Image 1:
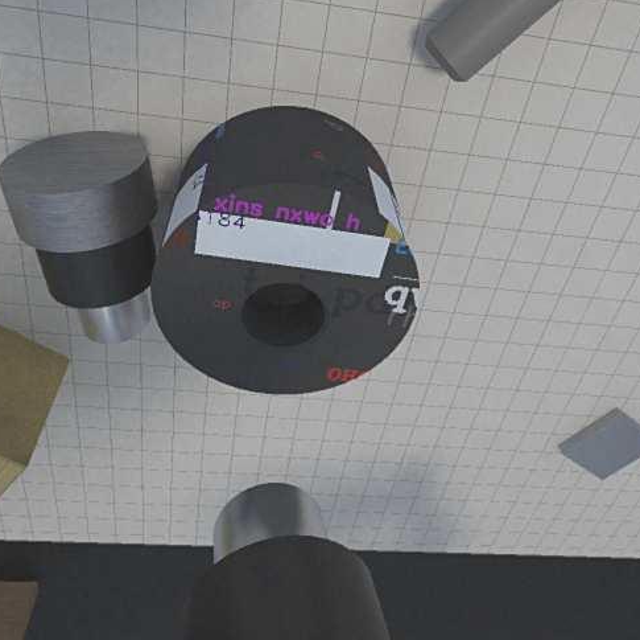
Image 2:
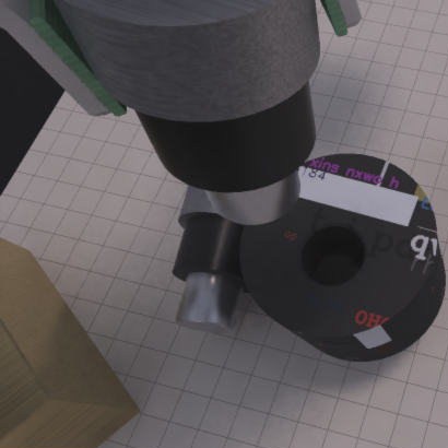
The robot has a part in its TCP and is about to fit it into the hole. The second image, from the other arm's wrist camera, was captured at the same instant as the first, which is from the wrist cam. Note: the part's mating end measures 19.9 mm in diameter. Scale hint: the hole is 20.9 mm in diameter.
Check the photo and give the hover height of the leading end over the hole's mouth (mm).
51.8

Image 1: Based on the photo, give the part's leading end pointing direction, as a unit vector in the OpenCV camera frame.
[-0.20, -0.35, 0.92]

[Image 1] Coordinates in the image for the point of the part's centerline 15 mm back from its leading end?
(278, 595)

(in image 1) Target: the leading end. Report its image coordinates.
(268, 524)

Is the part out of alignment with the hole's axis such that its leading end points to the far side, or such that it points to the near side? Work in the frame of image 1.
Far side

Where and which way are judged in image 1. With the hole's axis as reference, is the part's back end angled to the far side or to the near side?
Near side

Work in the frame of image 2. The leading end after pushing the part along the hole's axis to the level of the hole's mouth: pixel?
(320, 267)

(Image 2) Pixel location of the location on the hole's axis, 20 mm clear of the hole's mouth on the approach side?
(313, 229)

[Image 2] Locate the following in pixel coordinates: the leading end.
(256, 191)

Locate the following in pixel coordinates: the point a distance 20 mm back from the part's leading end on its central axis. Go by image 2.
(236, 126)

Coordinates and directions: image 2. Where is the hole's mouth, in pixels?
(332, 254)

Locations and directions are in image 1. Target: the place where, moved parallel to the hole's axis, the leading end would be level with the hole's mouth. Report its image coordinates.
(272, 333)

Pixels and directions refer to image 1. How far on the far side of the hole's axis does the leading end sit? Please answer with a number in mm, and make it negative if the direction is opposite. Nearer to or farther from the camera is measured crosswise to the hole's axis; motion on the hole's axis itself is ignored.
5.0

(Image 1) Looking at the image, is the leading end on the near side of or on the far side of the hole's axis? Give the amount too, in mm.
5.0 mm to the far side

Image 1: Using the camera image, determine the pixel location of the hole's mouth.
(283, 318)

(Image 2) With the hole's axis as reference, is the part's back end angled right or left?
Right

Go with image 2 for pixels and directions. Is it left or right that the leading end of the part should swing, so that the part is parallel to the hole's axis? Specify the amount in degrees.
9.0° right

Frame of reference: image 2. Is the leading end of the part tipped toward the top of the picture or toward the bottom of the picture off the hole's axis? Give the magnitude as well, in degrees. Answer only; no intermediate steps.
12.3° down

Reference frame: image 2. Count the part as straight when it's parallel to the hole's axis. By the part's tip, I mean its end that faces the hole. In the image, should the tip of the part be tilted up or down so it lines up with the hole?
up

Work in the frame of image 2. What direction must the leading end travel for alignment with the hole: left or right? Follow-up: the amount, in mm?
3.4 mm right
